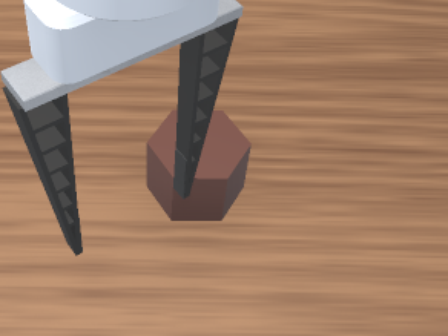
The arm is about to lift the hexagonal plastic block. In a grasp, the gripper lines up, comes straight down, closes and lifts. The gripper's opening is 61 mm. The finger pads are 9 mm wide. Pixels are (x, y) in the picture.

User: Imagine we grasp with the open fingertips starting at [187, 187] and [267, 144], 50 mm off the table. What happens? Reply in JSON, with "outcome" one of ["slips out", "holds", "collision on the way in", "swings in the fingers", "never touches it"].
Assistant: {"outcome": "never touches it"}
